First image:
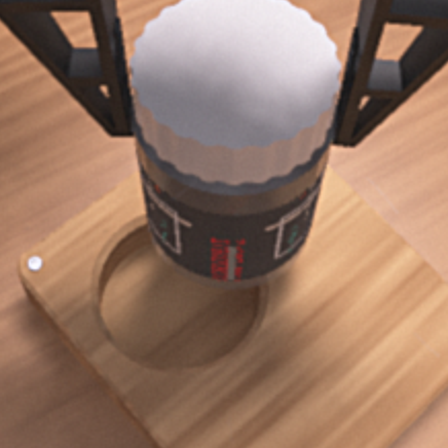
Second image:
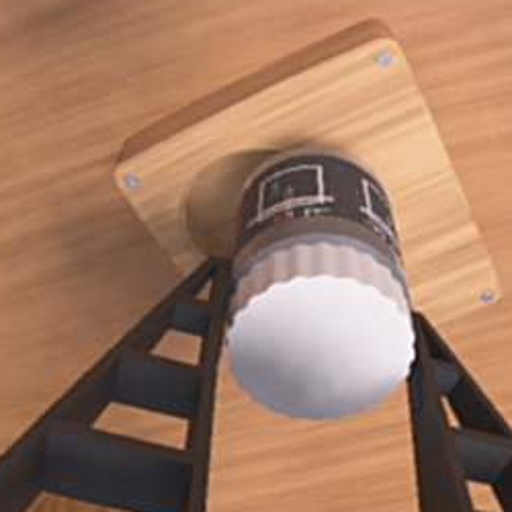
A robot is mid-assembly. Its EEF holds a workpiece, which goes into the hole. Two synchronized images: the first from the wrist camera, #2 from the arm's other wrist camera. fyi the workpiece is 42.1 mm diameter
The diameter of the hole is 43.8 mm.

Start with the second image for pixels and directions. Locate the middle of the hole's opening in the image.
x=257, y=219

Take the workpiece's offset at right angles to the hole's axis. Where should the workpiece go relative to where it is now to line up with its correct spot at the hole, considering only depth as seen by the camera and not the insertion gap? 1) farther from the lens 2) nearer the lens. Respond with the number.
1

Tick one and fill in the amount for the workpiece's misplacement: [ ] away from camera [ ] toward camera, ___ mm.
Toward camera, 9.4 mm

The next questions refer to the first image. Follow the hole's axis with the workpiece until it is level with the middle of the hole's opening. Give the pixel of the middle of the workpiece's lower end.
x=225, y=240

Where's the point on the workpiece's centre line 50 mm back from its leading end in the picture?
x=234, y=97

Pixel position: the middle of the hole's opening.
x=179, y=286

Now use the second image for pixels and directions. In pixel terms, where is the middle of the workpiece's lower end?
x=313, y=212

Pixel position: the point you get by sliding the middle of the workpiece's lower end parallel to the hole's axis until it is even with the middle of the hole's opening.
x=310, y=187

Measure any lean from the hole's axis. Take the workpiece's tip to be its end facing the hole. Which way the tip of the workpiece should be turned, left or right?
It should be turned to the left.

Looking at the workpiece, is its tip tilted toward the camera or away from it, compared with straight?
away

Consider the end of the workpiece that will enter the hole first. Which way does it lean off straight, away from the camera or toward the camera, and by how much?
Away from the camera, 2.8°

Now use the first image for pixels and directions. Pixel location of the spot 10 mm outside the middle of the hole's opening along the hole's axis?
x=180, y=272

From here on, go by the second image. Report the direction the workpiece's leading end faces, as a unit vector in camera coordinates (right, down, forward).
[-0.01, -0.61, 0.79]

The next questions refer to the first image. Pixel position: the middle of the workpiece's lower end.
x=229, y=217

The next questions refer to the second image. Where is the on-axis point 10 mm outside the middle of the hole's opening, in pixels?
x=258, y=238

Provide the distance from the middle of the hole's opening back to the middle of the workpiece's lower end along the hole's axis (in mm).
13.5 mm

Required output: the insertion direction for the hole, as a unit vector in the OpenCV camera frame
[-0.07, -0.65, 0.76]

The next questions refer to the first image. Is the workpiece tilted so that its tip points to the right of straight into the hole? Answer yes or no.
yes

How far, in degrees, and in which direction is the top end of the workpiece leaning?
3.9° to the left
